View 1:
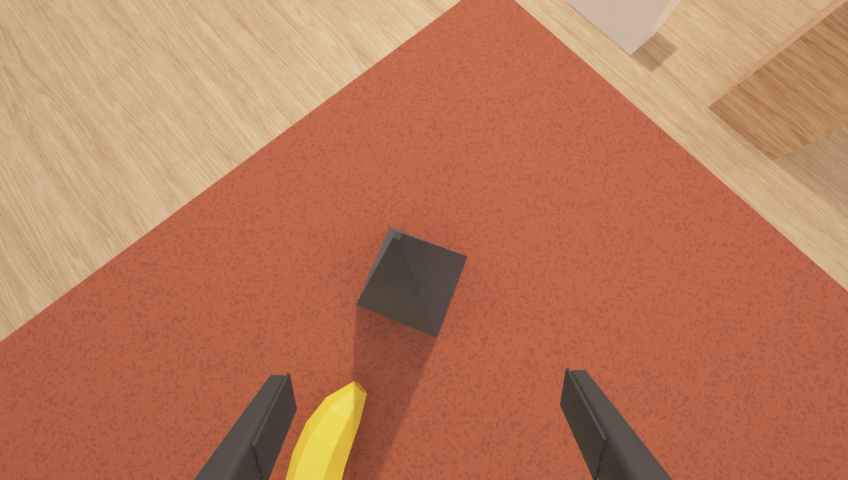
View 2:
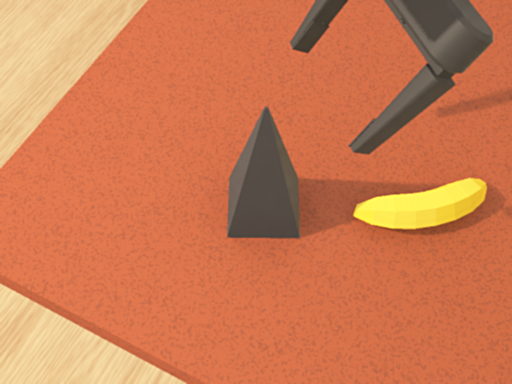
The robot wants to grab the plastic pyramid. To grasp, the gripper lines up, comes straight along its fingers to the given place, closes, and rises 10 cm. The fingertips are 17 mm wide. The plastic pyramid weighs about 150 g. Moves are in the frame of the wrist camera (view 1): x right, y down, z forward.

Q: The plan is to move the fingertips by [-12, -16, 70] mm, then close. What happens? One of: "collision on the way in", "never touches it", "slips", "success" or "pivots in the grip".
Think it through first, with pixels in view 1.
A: Open fingertips: [318, 310] and [493, 307]
Their height above the table: 44 mm
Way in: clear.
The fingers overlap it by 13 mm from their tips.
They meet a corner or a slope.
That's too steep for friction to hold.
Answer: slips
